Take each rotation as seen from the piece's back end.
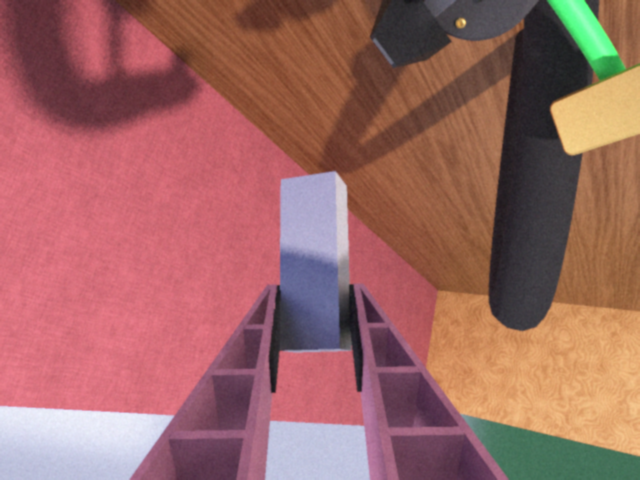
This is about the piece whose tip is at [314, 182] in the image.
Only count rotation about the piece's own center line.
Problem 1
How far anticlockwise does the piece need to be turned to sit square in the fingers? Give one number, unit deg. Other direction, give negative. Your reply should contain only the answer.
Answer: -19

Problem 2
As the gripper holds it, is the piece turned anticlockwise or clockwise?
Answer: Anticlockwise
